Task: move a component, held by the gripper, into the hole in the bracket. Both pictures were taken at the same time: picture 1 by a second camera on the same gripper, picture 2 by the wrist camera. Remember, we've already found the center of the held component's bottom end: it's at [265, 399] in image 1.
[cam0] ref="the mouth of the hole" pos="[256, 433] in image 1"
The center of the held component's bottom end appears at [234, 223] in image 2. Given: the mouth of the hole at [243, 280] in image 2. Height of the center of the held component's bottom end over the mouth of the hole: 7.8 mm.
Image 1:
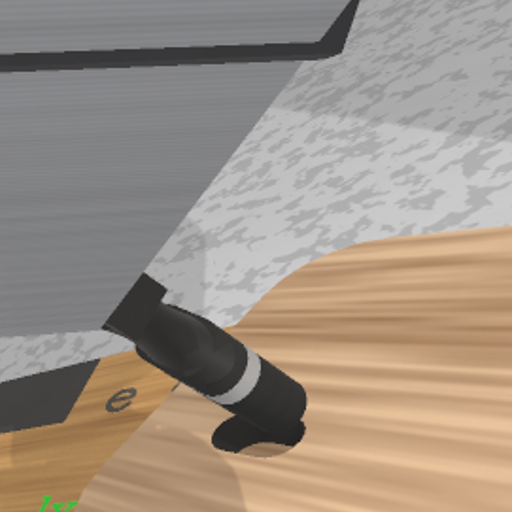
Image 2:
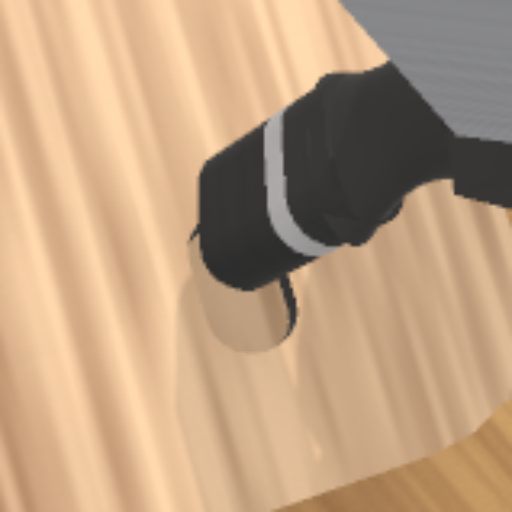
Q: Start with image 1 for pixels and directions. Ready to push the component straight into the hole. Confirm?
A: Not yet. Tilt the component's rear end 19.9° to the right and 20.3° further from the camera, pivoting on its tip. Twist it 16.1° anticlockwise, as seen from its rear end. Shift the component 4 mm to the left and 4 mm further from the camera. Then slide it straight in.
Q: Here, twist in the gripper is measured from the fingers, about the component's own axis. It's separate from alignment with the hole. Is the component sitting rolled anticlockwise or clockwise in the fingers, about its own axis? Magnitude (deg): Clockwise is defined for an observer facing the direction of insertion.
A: Anticlockwise, 29.9°
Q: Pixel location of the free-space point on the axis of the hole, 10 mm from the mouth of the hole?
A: [233, 387]
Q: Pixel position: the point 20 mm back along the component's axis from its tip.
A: [184, 346]
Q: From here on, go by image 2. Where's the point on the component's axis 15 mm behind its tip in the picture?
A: [318, 173]
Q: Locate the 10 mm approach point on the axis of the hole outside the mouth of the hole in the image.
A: [253, 263]
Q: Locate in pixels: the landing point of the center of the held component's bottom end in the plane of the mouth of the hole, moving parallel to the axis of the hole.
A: [227, 238]
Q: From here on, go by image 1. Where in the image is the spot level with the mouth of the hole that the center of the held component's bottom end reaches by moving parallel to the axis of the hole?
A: [283, 436]
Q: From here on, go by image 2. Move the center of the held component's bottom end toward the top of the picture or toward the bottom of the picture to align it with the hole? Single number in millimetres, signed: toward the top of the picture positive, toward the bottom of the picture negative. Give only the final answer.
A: -5
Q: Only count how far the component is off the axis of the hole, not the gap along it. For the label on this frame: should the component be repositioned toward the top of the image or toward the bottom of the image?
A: Bottom
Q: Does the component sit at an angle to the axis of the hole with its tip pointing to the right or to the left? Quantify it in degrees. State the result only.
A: Left, 25.7°
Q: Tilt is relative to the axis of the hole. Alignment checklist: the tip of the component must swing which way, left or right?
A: right
